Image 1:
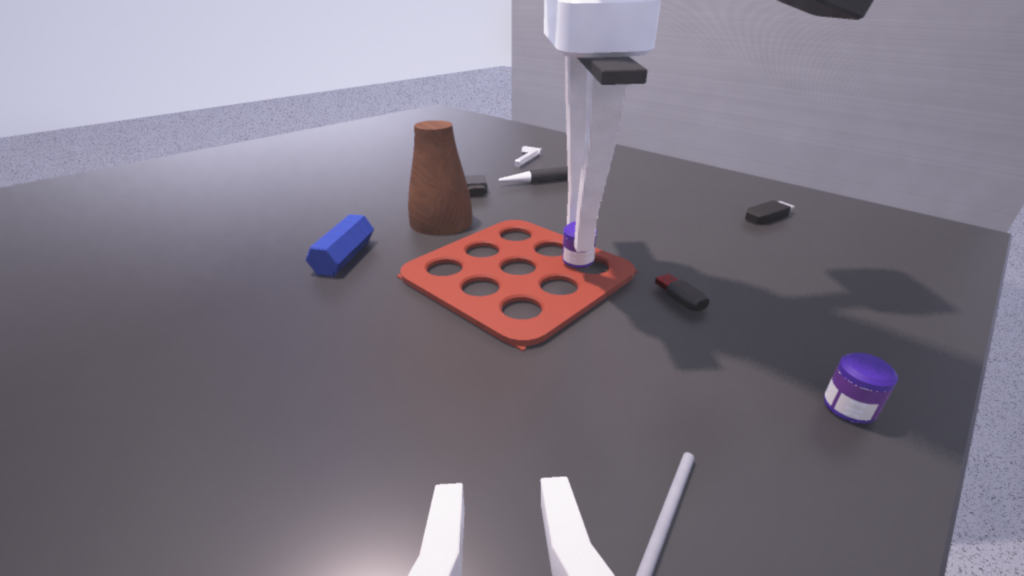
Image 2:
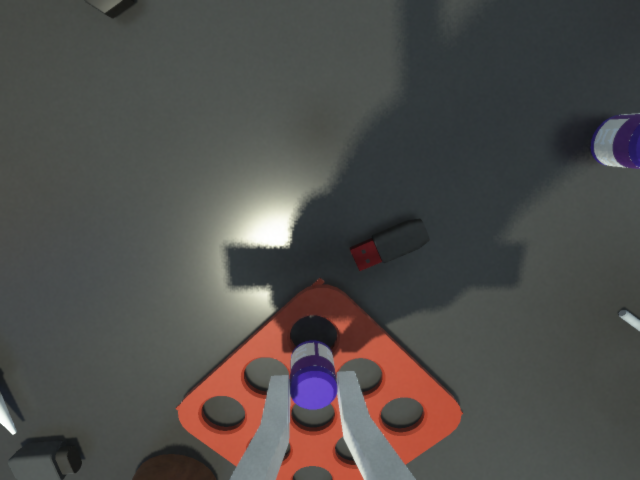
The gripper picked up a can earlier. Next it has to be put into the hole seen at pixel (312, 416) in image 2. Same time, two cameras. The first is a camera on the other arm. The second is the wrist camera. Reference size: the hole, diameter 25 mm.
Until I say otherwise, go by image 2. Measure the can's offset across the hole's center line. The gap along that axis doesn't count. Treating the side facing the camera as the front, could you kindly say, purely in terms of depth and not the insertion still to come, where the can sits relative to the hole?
In front of it
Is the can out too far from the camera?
No
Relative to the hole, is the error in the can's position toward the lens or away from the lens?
Toward the lens
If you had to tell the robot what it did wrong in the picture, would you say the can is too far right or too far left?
I'd say it's too far left.
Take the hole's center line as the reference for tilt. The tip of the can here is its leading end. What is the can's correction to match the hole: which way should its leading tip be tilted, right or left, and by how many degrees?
Right, 3 degrees
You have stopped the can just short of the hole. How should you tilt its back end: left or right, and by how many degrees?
Left, 3°
